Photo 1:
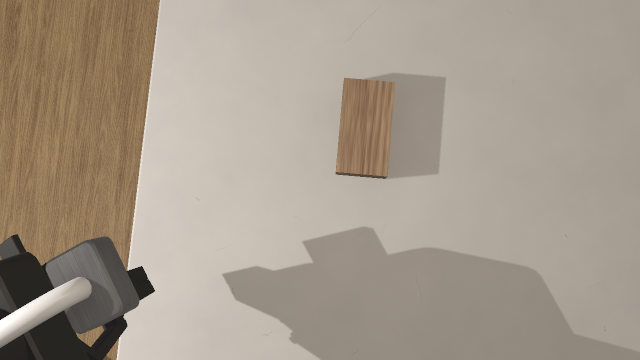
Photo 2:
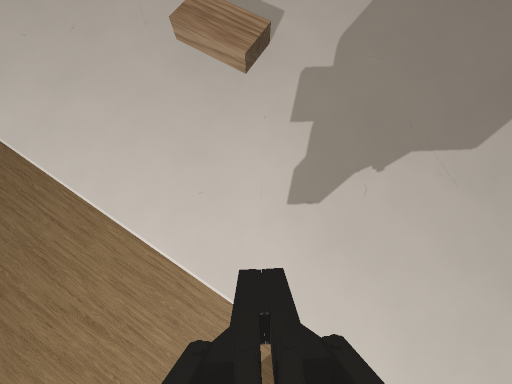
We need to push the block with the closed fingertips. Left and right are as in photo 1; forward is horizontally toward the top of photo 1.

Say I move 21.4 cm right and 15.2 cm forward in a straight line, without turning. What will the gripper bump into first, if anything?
Nothing
